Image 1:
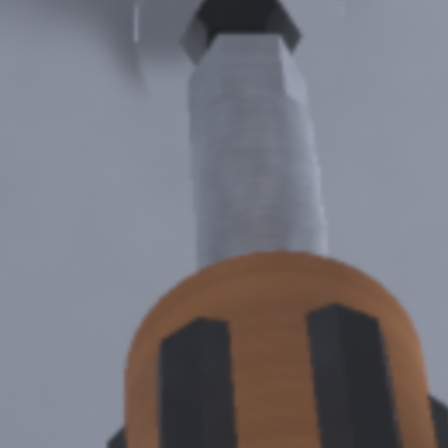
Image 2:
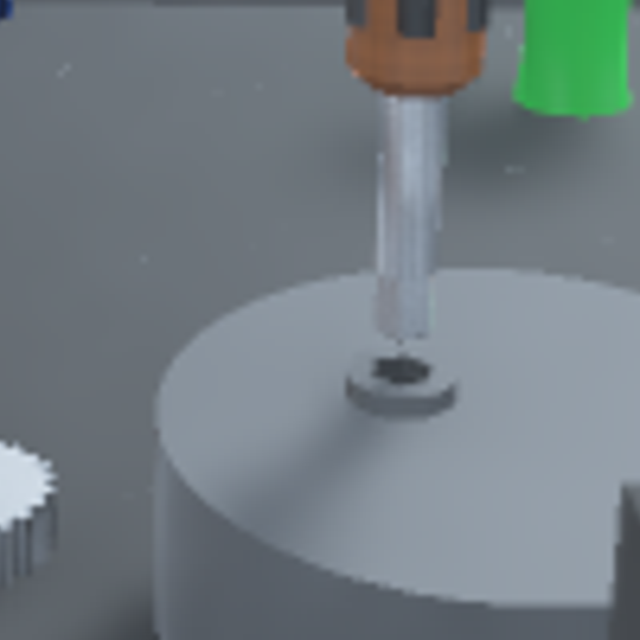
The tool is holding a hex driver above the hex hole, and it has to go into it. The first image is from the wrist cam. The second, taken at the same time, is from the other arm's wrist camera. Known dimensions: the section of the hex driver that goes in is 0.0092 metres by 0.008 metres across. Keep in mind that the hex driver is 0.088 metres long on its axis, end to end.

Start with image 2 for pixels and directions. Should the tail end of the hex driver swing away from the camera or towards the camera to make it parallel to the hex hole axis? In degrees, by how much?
0°

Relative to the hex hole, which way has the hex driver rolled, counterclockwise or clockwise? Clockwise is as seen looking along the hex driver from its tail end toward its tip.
clockwise
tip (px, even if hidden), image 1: x=246, y=78
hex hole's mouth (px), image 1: x=240, y=39
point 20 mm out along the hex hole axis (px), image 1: x=253, y=162
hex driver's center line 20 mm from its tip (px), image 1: x=258, y=210
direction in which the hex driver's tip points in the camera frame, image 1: [0.01, -0.64, 0.77]
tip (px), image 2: x=403, y=329
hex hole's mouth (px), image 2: x=402, y=370
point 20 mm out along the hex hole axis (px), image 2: x=406, y=246
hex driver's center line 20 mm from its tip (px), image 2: x=409, y=204
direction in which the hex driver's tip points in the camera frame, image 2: [-0.01, 0.95, 0.31]
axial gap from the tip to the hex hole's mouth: 6.7 mm
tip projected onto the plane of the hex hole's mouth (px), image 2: x=402, y=370
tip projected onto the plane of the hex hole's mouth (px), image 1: x=241, y=39
